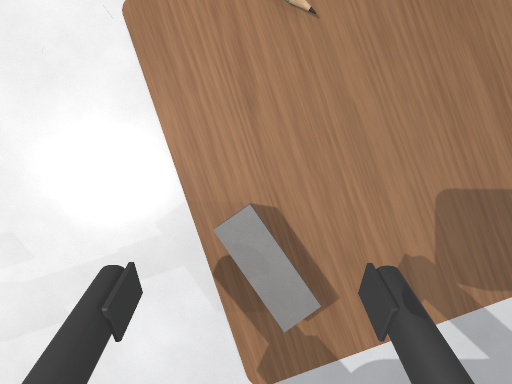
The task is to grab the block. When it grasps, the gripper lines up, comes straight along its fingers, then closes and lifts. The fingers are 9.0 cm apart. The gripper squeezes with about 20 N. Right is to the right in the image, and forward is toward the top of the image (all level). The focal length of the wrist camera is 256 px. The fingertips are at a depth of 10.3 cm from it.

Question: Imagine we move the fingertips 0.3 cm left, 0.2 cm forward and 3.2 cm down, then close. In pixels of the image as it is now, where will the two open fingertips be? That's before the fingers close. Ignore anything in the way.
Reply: (159, 253) and (329, 254)

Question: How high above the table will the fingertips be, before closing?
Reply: 2.3 cm

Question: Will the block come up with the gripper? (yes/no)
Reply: no
